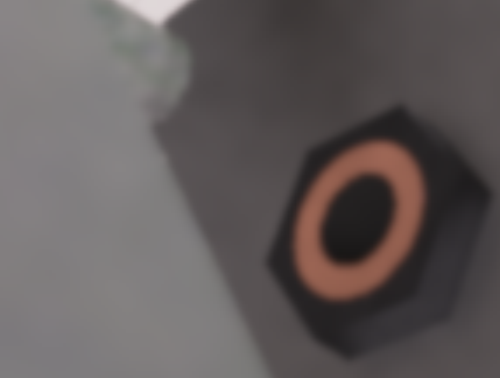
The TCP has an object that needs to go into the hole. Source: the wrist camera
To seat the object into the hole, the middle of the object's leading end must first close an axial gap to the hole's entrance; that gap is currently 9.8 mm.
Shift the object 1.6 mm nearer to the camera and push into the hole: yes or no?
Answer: Yes. It's already straight, so go ahead.
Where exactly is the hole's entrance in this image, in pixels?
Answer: (358, 219)
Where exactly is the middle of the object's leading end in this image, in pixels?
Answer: (164, 89)
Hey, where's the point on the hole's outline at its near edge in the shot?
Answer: (388, 238)
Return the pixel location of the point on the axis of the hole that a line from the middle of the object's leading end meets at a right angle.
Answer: (180, 109)
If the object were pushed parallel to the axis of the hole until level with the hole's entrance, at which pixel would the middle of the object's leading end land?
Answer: (339, 198)
